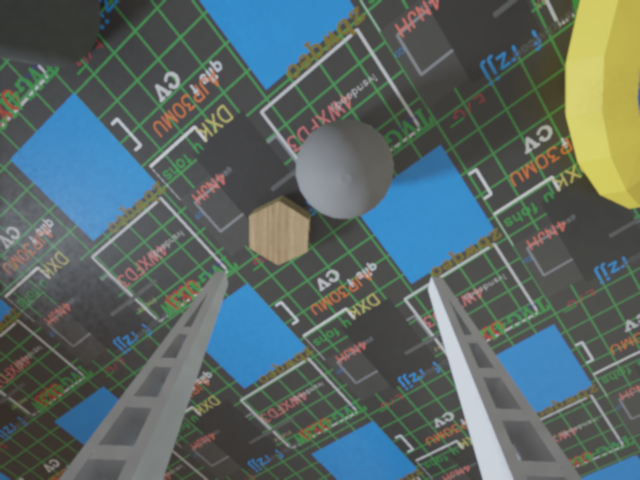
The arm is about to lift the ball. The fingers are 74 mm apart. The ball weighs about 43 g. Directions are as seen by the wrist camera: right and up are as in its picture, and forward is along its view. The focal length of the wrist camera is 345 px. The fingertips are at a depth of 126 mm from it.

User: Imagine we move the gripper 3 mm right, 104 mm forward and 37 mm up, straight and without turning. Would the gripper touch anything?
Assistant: Yes.

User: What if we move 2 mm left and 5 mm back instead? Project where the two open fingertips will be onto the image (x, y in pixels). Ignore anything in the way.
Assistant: (216, 279) and (427, 284)

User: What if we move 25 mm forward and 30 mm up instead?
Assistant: (242, 203) and (411, 207)

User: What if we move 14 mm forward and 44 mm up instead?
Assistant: (236, 165) and (418, 168)

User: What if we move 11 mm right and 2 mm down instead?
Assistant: (255, 282) and (458, 287)
